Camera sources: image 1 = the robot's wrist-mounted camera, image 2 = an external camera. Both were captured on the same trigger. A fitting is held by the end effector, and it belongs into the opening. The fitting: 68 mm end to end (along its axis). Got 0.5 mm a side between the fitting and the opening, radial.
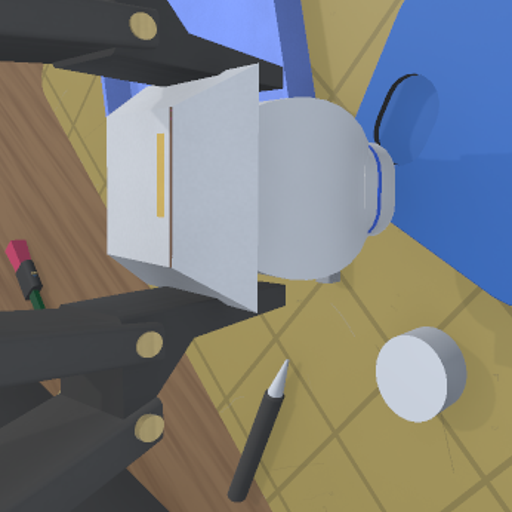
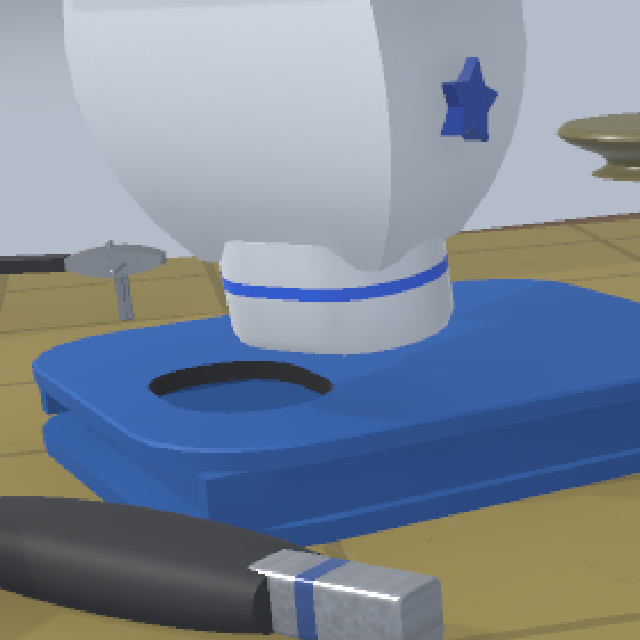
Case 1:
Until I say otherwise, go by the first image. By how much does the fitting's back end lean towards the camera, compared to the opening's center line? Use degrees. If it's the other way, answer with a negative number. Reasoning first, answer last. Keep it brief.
Tip at (372, 189)
50 mm back along its center line: (217, 187)
If it were straight, that would be at (232, 190)
The difference has a component of 15.9 px away from the camera
At about 2.9 px/mm, that's 15.9 / 2.9 = 5.5 mm
Its back end leans asin(5.5 / 50) = 6° that way, so its tip points towards the camera
Answer: -6

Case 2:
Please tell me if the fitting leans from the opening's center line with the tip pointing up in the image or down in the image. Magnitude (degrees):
0°

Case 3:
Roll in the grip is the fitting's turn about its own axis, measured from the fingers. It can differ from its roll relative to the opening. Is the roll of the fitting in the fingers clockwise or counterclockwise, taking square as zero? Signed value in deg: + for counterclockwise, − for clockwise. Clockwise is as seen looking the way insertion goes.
-1

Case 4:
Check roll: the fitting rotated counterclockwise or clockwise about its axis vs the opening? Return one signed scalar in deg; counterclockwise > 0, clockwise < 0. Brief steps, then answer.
Across its tip, its midline runs from (371, 233) to (372, 145)
Matched to the opening, that would run from (357, 226) to (387, 150)
So it's rolled about 28° counterclockwise
Answer: 28
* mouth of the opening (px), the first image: (405, 119)
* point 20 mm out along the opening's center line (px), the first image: (364, 112)
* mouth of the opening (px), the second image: (239, 385)
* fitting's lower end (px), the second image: (343, 326)
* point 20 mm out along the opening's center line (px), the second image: (222, 230)
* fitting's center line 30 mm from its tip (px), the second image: (300, 69)
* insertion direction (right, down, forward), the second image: [0.04, 0.94, 0.34]
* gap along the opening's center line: 10.4 mm
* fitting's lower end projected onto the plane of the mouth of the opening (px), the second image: (351, 410)
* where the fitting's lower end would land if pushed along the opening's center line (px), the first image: (392, 189)

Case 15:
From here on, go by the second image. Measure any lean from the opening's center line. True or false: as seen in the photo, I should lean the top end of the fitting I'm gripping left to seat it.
False

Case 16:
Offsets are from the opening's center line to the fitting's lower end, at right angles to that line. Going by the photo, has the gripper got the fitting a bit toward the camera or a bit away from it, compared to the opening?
A bit toward the camera, 17.7 mm.

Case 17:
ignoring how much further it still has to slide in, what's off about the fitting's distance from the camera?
it's too close
